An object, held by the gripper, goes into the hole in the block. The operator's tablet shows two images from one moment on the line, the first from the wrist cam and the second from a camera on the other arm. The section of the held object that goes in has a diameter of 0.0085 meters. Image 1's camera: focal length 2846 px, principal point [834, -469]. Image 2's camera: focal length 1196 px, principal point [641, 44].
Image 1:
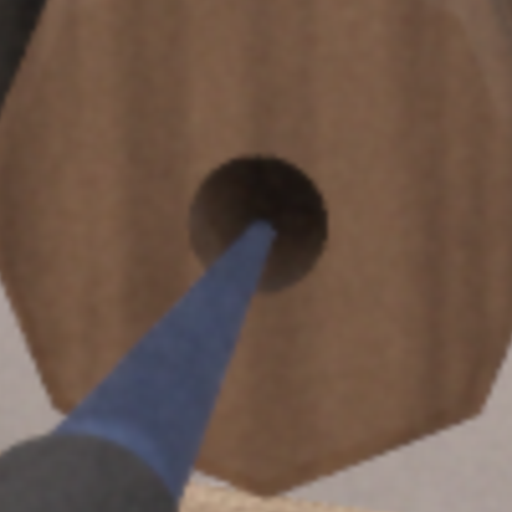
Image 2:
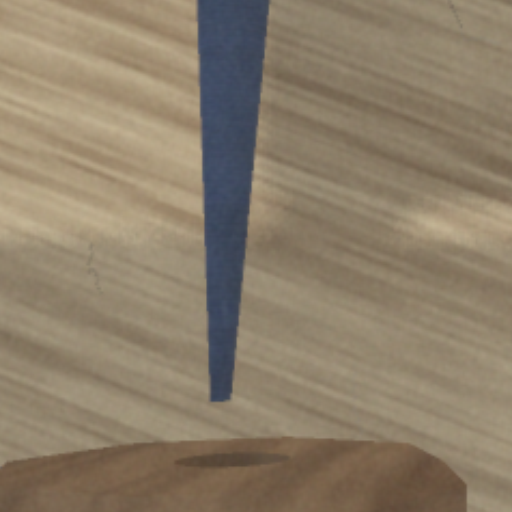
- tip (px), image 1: [260, 234]
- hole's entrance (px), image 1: [258, 224]
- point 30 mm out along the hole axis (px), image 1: [146, 369]
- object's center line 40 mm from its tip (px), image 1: [127, 450]
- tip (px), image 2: [220, 400]
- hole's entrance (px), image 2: [233, 459]
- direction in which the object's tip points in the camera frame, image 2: [0.04, 0.98, -0.21]
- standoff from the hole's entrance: 5 mm
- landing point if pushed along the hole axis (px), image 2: [216, 460]
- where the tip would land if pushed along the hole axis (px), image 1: [275, 214]

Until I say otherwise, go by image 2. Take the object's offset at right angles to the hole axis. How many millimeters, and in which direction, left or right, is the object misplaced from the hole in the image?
1 mm, left

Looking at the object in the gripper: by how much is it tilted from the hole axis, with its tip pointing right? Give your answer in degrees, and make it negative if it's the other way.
2.1

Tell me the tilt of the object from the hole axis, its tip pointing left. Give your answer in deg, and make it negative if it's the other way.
-2.1
